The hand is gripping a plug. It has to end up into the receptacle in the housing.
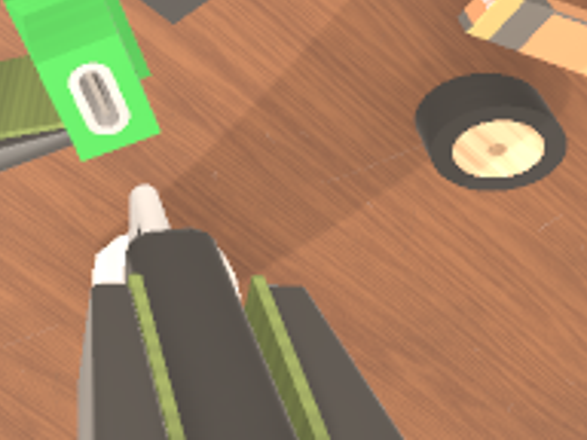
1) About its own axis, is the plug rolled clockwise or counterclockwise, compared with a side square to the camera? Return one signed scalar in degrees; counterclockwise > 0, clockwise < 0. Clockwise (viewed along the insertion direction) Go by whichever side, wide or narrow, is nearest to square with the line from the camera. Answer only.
-15
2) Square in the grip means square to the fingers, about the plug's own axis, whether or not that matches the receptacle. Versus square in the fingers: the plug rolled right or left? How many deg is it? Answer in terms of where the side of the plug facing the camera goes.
5° left
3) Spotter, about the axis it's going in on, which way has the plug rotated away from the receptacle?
Clockwise
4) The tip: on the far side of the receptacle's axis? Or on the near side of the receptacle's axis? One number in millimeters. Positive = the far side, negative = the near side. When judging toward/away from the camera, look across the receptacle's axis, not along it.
-1.7
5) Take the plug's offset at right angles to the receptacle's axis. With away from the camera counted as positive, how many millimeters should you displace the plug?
1.7 mm
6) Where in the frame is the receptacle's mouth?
x=99, y=99
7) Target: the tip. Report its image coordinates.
x=141, y=216
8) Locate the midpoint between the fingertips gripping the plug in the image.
x=185, y=327
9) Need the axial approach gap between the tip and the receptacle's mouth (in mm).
16.3
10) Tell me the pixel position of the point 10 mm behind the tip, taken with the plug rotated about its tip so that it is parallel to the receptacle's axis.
x=178, y=322
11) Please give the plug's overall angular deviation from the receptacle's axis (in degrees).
0
